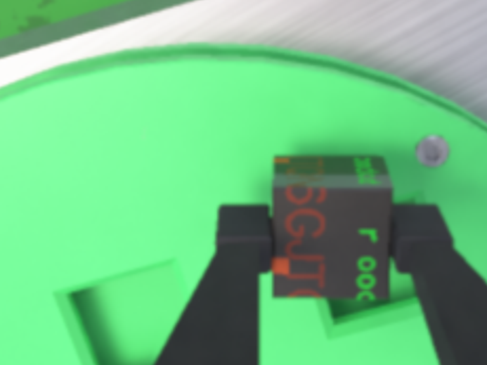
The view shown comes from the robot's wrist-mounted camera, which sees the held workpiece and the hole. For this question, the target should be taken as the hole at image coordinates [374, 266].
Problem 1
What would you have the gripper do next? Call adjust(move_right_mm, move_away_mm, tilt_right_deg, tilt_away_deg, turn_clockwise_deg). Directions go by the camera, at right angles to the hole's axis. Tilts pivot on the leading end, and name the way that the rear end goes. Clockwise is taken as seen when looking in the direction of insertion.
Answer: adjust(6.4, 18.5, 1, 2, -17)
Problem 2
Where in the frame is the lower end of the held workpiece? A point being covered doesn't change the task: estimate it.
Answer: (327,206)
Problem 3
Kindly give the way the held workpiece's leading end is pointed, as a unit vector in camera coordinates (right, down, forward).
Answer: [0.04, -0.29, 0.96]
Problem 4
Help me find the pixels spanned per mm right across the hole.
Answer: 4.9
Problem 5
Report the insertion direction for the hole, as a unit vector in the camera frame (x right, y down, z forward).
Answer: [0.01, -0.32, 0.95]
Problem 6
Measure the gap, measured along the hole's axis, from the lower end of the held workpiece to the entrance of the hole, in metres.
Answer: 0.0080 m
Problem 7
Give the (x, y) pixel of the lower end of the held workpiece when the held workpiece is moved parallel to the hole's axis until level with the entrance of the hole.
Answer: (324,191)
